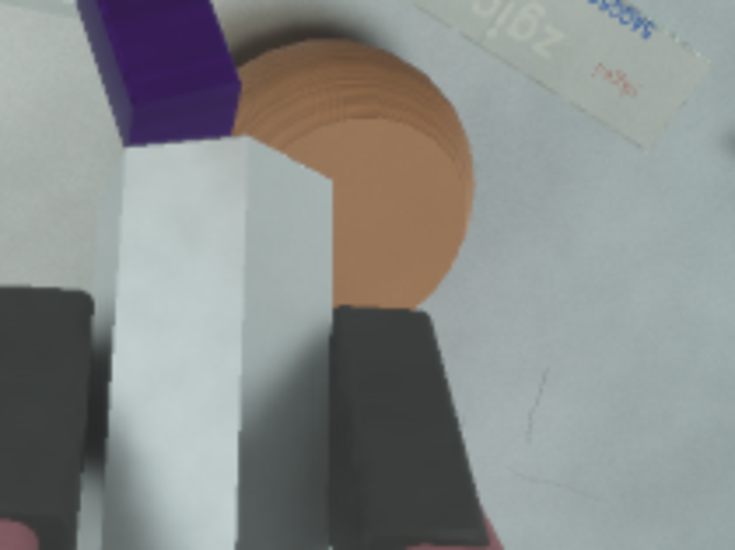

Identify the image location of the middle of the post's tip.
(183, 122)
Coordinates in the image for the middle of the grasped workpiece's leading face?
(214, 188)
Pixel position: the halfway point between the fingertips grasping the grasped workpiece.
(206, 364)
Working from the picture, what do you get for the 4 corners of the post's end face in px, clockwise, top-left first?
(132, 105), (243, 80), (231, 137), (126, 162)
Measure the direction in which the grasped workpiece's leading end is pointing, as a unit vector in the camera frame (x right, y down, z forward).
[0.05, -0.90, 0.44]
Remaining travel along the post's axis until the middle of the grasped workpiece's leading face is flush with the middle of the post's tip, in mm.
7.8 mm
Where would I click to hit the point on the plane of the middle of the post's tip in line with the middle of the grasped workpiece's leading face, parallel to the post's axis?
(186, 108)
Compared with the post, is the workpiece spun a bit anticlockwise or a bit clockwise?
anticlockwise
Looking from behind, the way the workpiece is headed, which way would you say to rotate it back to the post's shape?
Clockwise.
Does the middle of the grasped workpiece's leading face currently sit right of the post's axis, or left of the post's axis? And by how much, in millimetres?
0.6 mm right
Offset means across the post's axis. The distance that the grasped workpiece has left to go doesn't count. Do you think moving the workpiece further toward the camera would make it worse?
Yes
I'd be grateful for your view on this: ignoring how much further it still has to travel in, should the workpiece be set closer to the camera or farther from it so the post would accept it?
farther
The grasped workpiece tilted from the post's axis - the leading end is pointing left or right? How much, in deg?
19.2° right
